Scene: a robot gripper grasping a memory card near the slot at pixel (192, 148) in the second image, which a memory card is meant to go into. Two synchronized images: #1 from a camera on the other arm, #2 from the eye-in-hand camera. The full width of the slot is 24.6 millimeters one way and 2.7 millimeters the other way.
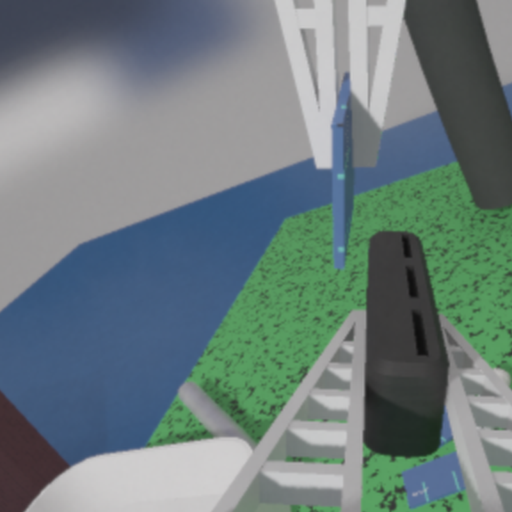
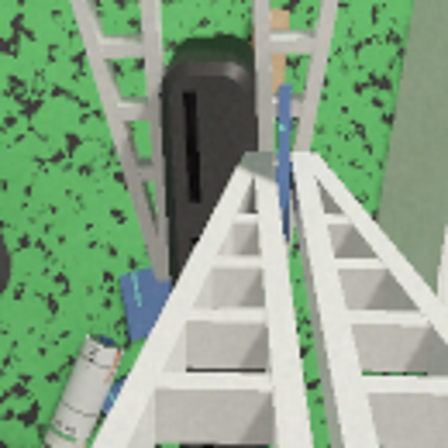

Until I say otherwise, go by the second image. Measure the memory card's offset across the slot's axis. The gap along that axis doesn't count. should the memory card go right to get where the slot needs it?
no
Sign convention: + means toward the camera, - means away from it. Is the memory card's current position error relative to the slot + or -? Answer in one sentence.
The error is +.
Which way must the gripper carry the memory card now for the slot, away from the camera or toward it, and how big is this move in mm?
Away from the camera, 11.5 mm.
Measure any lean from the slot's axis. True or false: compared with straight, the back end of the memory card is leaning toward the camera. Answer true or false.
true
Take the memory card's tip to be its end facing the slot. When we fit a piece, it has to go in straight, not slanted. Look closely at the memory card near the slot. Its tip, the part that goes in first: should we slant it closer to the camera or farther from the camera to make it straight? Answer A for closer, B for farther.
A
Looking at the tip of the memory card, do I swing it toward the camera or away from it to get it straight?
Toward
